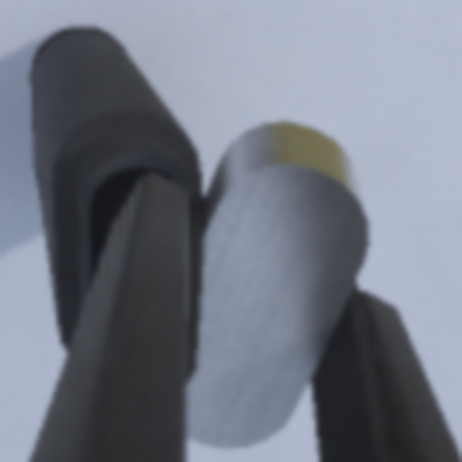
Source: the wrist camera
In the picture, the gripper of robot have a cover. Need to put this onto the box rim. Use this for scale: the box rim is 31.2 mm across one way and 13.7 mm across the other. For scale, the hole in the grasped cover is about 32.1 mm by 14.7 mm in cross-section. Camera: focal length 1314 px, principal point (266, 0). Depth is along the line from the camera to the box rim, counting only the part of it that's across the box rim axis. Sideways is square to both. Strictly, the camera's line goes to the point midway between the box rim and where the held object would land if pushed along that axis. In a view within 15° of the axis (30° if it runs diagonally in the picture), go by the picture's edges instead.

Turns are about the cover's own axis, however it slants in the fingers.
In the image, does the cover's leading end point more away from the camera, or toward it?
away
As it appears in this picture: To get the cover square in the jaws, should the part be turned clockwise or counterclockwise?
clockwise
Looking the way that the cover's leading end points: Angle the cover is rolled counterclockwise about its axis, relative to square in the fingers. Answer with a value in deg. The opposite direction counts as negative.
+8
